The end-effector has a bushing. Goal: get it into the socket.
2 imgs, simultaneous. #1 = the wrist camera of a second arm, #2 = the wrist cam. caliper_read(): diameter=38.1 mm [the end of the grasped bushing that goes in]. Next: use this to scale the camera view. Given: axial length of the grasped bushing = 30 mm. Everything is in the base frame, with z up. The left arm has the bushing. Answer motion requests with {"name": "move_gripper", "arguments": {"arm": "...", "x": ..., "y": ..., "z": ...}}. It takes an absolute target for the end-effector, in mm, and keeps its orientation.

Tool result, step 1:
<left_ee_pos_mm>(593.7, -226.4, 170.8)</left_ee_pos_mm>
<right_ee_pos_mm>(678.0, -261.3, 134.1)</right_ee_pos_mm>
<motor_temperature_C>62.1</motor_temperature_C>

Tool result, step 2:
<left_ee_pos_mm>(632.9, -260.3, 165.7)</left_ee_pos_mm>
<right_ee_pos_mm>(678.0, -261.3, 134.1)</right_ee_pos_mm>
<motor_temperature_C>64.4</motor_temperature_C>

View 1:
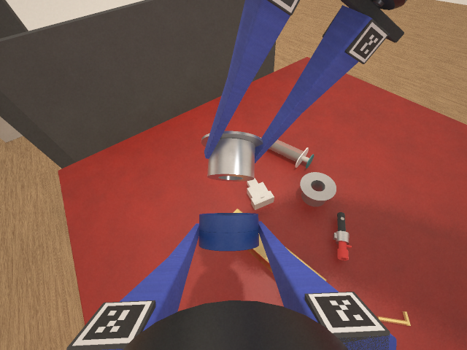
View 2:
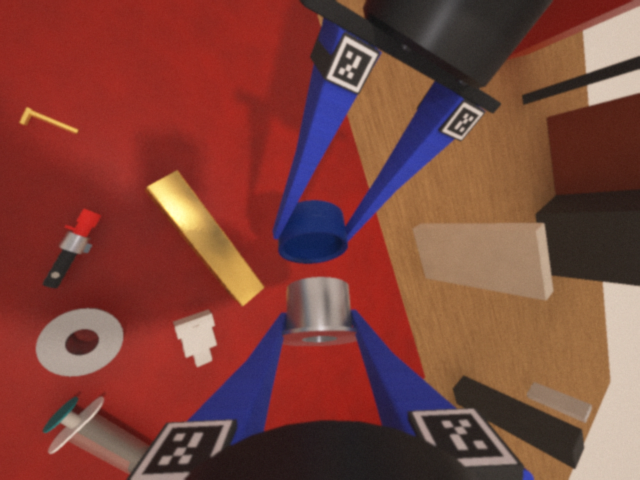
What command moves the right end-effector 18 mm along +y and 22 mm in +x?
{"name": "move_gripper", "arguments": {"arm": "right", "x": 700.0, "y": -243.3, "z": 134.1}}
